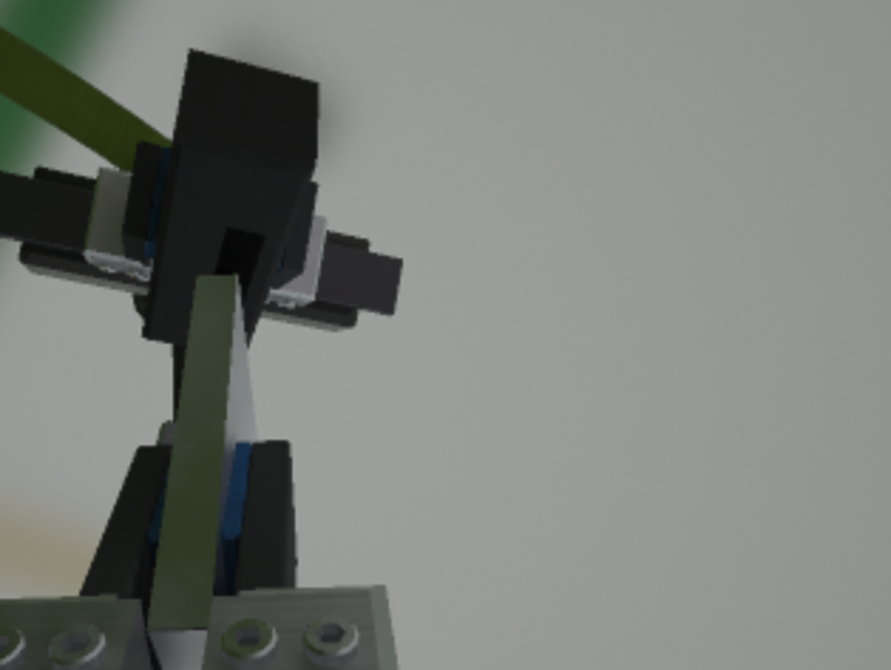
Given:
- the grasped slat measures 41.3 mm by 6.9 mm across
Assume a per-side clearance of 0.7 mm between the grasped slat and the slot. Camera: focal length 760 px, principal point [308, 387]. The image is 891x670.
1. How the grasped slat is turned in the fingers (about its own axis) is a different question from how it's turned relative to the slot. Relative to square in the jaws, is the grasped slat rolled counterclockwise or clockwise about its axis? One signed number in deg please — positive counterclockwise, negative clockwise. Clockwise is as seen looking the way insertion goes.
0

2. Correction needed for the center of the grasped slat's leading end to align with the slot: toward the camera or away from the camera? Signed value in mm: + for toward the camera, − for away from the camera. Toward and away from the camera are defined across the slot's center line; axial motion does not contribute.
-20.4

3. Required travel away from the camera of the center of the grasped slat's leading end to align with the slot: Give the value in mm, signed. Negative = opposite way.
+20.4

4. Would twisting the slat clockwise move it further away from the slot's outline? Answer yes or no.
No

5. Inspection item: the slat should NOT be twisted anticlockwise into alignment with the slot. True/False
True

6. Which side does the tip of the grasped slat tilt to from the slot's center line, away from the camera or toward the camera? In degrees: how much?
away, 14°

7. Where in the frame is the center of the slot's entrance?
[227, 293]

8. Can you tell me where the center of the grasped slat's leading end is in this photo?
[230, 364]

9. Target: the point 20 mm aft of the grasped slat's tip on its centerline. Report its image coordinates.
[224, 443]

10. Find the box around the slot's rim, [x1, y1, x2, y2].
[196, 227, 265, 346]

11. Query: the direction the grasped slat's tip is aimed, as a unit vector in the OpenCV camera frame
[-0.02, -0.70, 0.72]

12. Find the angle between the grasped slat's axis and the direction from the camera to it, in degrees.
43°

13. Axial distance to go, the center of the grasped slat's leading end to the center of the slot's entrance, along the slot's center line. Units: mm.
33.3 mm

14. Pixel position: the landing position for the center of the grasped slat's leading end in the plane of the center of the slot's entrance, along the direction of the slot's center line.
[243, 234]
